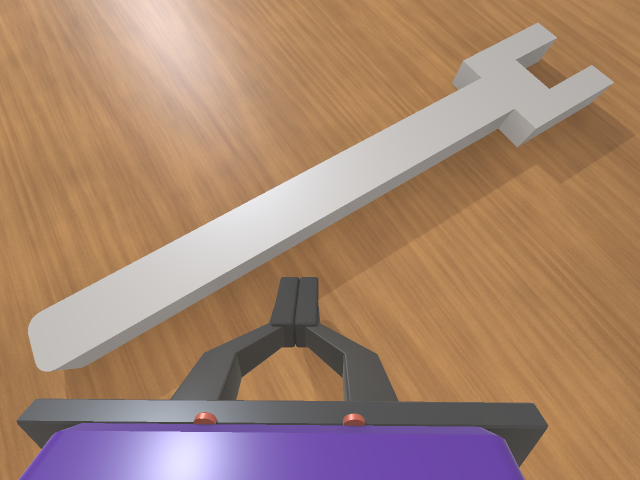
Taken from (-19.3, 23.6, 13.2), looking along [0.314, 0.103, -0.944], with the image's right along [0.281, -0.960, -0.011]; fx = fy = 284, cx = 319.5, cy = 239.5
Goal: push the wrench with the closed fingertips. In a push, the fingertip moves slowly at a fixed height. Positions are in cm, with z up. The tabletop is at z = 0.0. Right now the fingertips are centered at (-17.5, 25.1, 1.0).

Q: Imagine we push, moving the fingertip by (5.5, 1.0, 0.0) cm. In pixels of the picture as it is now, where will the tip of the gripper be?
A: (313, 175)

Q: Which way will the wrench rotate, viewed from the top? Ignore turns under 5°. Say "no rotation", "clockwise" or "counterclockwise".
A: clockwise

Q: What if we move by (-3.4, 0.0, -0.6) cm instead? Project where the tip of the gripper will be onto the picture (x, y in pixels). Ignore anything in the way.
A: (275, 370)

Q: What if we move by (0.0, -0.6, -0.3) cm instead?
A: (313, 293)

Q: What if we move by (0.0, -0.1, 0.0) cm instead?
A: (303, 288)
